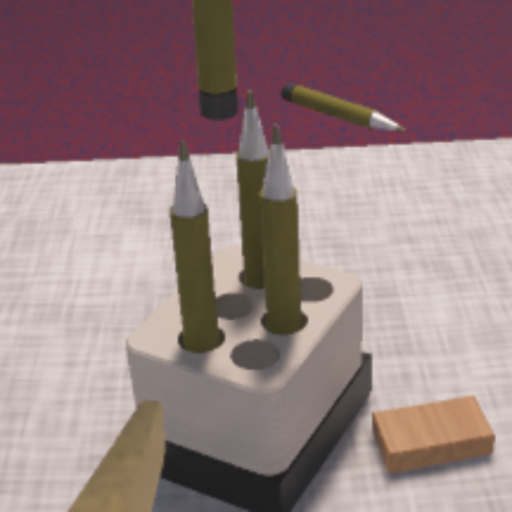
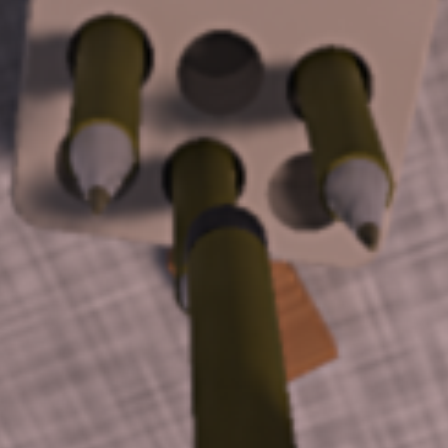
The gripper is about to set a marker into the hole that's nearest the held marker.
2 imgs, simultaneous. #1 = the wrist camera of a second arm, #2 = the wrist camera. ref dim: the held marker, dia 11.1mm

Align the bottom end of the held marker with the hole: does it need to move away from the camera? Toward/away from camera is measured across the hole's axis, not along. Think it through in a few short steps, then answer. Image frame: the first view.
The first view: leading end at [219, 114], hole at [232, 305]
The second view: leading end at [226, 239], hole at [220, 73]
Let g be the gap along the axis, d the offset away from the first view's camera, and s the offset to the right in the first view
s ≈ 0.4 mm
In the first view it looks 55.0 mm out along the axis: 0.82 g + 0.58 d = 55.0
In the second view it looks -1.4 mm across the axis (right is positive): 0.95 d + 0.31 s = -1.4
Solving: g = 68.2 mm, d = -1.6 mm
Final answer: Yes

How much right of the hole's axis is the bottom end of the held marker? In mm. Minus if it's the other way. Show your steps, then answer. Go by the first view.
Leading end at [219, 114], hole at [232, 305]
Gap along the axis ≈ 68.6 mm
Pushed straight in, it lands at [233, 308]
Its miss has a component of 1.3 px right
Scale that way ≈ 3.1 px/mm
Offset = 1.3 / 3.1 = 0.4 mm
Final answer: 0.4
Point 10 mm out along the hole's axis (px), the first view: [230, 280]
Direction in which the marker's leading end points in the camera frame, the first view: [0.02, 0.91, 0.42]
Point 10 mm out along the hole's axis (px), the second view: [222, 92]
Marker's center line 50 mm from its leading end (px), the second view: [242, 421]
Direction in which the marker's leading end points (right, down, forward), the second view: [0.00, -0.52, 0.86]
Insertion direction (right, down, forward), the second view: [0.00, -0.52, 0.86]
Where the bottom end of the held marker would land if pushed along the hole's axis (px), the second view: [213, 79]
